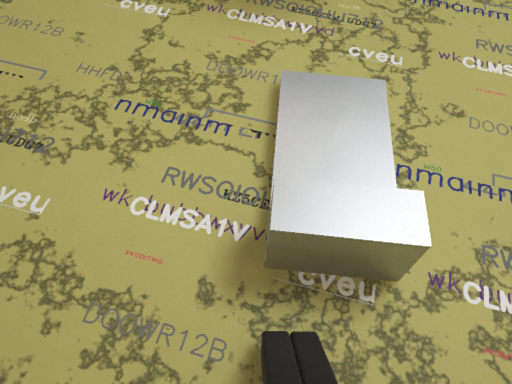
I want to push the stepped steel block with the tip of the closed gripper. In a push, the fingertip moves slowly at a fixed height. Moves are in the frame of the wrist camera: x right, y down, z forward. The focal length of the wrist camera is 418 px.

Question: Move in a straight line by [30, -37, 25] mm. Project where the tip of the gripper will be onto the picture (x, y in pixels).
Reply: [352, 240]

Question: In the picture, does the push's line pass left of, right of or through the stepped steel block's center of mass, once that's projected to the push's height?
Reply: Right of it

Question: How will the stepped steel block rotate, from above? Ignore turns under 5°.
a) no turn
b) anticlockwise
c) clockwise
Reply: b
